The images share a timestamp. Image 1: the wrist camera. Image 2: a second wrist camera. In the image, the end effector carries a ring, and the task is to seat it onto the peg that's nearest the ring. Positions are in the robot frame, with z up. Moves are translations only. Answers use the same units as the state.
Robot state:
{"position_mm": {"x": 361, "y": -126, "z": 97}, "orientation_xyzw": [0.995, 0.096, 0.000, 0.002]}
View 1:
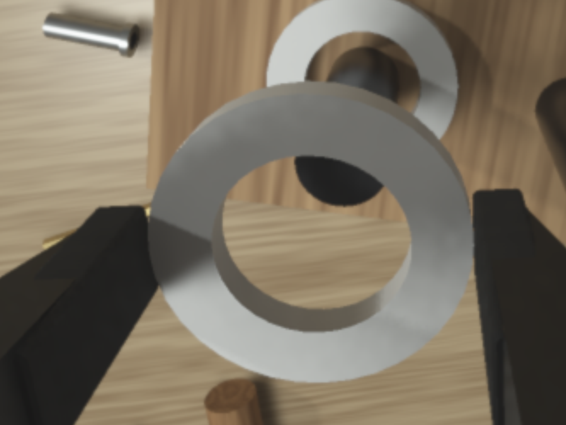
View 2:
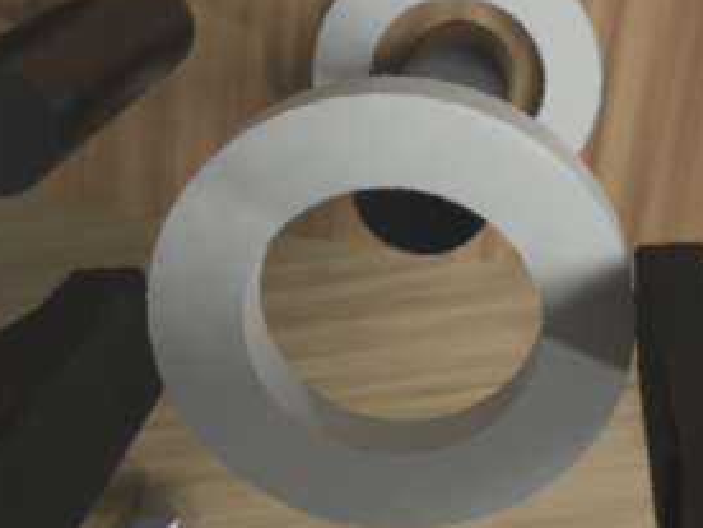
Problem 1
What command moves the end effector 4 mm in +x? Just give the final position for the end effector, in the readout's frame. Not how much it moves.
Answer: {"x": 365, "y": -126, "z": 97}
